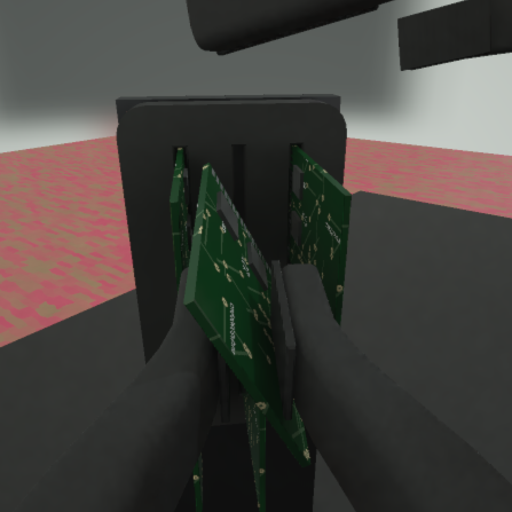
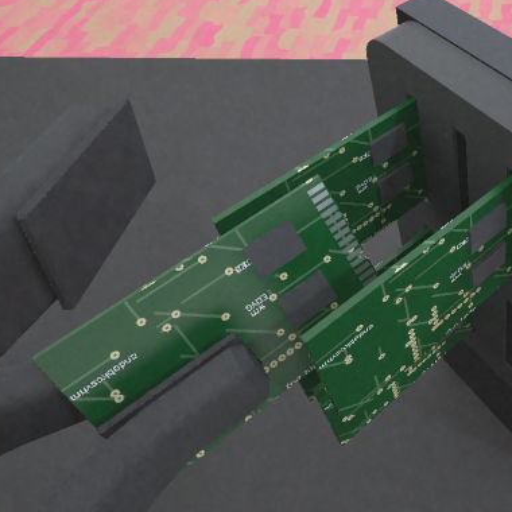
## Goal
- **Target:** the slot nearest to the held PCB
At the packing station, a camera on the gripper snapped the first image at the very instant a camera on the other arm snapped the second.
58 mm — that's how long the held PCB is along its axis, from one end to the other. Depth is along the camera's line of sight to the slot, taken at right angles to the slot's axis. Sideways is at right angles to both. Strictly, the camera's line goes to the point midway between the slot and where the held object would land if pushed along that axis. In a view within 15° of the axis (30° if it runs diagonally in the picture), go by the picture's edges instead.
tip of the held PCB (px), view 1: (243, 228)
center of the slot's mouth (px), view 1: (240, 210)
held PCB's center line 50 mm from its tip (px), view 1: (252, 359)
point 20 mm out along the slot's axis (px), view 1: (247, 232)
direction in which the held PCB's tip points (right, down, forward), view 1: [-0.05, -0.51, 0.86]
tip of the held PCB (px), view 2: (358, 242)
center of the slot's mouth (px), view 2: (462, 188)
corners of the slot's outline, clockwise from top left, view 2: (454, 129), (463, 136), (469, 238), (460, 231)
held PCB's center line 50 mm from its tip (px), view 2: (139, 398)
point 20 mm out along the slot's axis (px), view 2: (399, 234)
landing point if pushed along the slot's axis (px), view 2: (456, 172)
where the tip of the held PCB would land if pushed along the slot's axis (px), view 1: (234, 196)
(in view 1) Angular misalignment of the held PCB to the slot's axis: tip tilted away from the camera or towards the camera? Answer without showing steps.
towards
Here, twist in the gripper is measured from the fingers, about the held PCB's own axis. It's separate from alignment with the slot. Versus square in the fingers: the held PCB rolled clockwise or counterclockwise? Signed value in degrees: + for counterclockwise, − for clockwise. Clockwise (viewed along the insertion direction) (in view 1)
27
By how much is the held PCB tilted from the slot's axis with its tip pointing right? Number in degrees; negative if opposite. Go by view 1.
5
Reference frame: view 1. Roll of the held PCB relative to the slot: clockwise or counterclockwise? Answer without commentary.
counterclockwise
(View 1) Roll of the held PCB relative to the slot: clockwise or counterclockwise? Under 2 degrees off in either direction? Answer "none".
counterclockwise
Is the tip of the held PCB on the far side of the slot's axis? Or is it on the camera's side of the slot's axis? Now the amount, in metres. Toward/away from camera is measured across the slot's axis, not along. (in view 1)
camera's side, 0.005 m
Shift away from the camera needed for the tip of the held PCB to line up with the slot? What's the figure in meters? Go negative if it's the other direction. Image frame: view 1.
0.005
